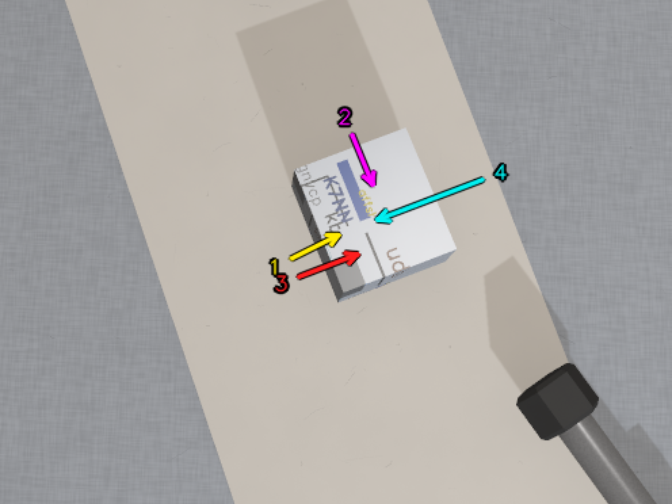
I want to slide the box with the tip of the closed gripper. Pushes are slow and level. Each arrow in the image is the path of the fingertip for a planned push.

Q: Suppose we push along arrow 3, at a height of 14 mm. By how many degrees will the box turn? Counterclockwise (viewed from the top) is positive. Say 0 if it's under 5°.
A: 16
